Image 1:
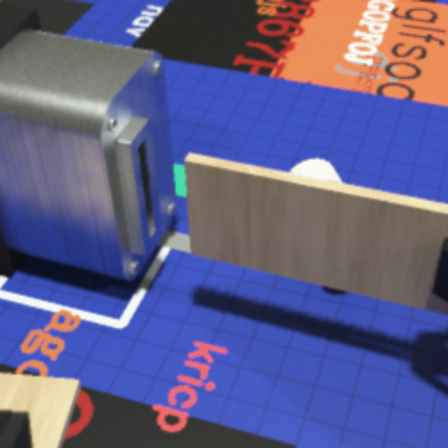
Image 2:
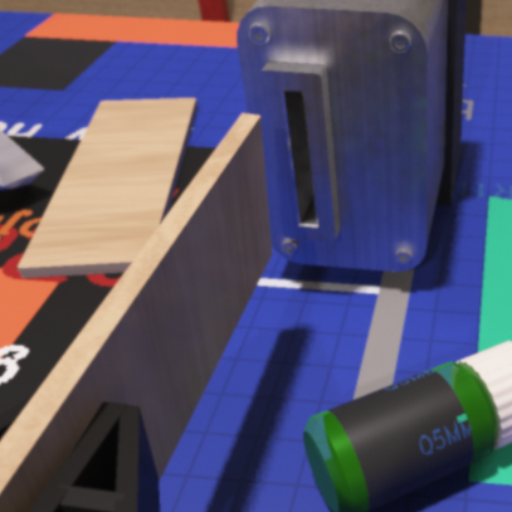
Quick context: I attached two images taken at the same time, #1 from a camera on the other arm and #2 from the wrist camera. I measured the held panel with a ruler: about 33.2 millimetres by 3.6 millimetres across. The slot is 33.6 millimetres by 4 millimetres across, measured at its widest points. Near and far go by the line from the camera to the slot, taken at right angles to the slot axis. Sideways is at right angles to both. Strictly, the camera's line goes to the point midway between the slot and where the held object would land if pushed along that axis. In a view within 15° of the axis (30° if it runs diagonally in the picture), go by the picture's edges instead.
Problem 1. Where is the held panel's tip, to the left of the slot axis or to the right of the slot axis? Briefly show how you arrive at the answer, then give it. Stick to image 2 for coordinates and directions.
Leading end at (258, 188), slot at (300, 163)
Gap along the axis ≈ 15.4 mm
Pushed straight in, it lands at (278, 152)
Its miss has a component of 24.6 px left
Scale that way ≈ 4.63 px/mm
Offset = 24.6 / 4.63 = 5.3 mm
Answer: left

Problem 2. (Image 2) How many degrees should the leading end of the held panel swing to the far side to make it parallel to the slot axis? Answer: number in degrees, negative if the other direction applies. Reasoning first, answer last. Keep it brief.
If it were straight, the held panel would be seen about 37° from end-on
It's seen about 36° from end-on
Its rear end leans 37 - 36 = 1° to the near side, so its leading end points to the far side
Answer: -1

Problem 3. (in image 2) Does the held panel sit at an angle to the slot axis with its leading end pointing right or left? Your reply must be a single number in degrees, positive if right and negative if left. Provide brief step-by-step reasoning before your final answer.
Leading end at (258, 188)
50 mm back along its center line: (162, 350)
If it were straight, that would be at (166, 354)
The difference has a component of 5.1 px left
At about 6.65 px/mm, that's 5.1 / 6.65 = 0.8 mm
Its rear end leans asin(0.8 / 50) = 1° that way, so its leading end points right
Answer: 1

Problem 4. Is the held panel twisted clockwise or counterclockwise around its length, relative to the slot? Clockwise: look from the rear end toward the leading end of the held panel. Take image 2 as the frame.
clockwise
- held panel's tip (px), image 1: (189, 205)
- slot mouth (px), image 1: (147, 190)
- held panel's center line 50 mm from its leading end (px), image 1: (364, 244)
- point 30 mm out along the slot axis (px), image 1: (244, 212)
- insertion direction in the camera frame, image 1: [-0.94, -0.22, 0.24]
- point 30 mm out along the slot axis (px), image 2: (262, 239)
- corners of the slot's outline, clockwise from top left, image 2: (283, 91), (301, 92), (316, 225), (300, 224)
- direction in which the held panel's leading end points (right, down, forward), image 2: [0.12, -0.64, 0.76]
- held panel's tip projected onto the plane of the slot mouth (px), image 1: (139, 194)

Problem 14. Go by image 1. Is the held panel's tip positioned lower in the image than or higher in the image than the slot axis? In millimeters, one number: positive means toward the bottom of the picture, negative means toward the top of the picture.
1.6

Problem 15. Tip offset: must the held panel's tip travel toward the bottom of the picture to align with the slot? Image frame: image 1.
no

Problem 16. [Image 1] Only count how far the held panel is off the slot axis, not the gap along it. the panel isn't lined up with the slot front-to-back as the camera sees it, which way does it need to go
back, away from the camera

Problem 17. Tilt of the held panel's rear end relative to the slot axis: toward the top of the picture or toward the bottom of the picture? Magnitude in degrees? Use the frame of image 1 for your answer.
0°
